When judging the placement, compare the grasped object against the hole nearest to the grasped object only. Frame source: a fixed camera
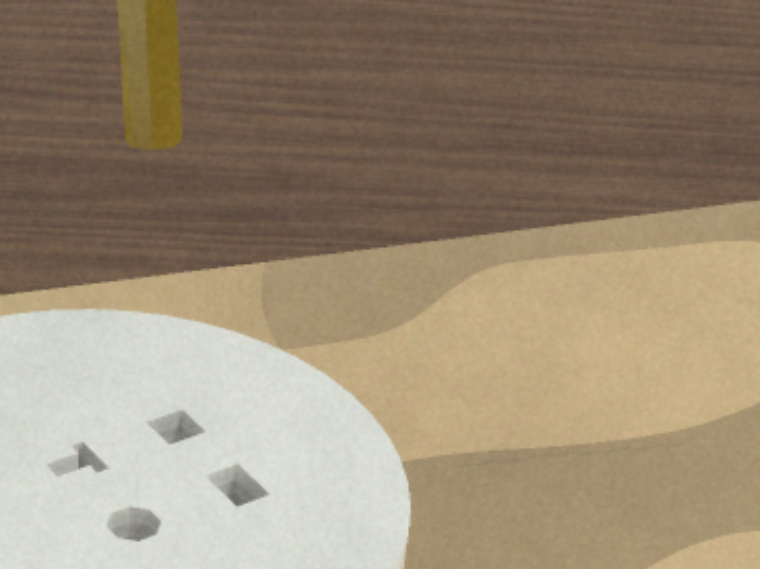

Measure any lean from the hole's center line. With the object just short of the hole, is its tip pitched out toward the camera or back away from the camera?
Out toward the camera
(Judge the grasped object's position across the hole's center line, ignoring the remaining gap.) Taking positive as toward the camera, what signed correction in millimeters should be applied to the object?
+1.0 mm
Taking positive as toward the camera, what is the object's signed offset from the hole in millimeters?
-1.0 mm
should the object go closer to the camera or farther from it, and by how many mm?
closer to the camera, 1.0 mm
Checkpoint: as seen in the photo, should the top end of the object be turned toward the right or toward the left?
right
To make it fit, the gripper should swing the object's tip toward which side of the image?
Left
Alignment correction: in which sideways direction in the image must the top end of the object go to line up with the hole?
Right
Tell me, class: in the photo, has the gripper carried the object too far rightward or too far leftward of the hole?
It has carried it too far rightward.
